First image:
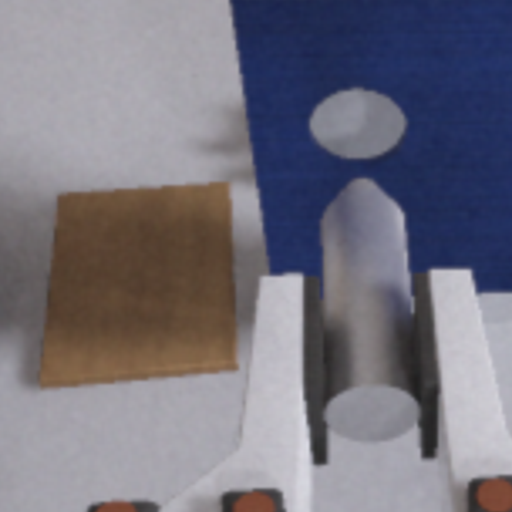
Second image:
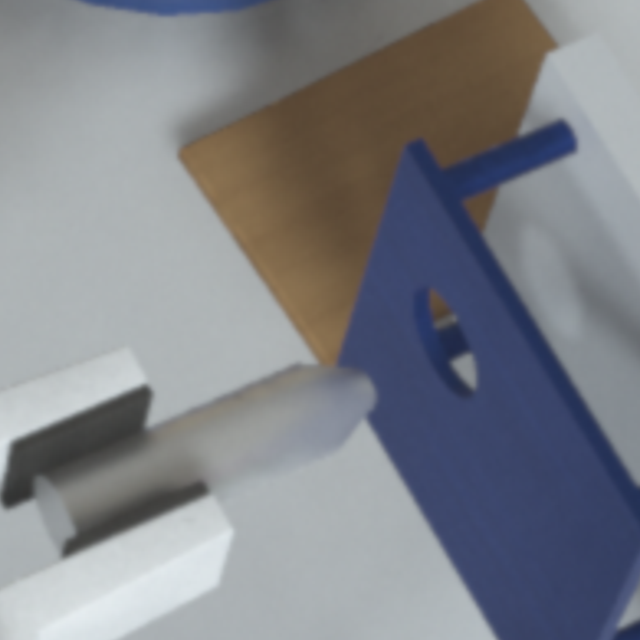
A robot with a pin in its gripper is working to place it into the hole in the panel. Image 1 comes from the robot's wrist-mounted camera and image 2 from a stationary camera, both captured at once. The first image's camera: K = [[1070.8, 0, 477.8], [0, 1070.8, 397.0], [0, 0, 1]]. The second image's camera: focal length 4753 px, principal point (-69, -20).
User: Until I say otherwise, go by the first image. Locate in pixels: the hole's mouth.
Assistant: (358, 130)

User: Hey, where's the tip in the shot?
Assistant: (361, 190)

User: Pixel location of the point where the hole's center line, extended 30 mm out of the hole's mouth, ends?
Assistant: (364, 257)

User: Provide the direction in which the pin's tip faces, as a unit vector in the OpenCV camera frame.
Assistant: [-0.10, -0.79, 0.61]

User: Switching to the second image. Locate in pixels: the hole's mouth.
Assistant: (444, 342)

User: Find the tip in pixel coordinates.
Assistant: (366, 386)

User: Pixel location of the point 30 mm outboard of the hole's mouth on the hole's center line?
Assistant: (244, 429)

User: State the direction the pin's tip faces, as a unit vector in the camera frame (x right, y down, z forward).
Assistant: [0.89, -0.35, 0.28]

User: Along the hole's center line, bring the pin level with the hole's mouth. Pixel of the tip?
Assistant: (440, 353)

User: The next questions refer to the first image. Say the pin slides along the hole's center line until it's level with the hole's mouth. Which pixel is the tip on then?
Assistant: (359, 145)

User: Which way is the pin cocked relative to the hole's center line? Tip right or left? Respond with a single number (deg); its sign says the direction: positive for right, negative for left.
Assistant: 0

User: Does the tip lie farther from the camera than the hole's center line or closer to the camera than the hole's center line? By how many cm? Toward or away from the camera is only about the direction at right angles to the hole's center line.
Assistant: 0.32 cm farther

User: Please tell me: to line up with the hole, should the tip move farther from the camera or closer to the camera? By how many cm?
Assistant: 0.32 cm closer

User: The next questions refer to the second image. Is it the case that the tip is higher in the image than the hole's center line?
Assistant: No
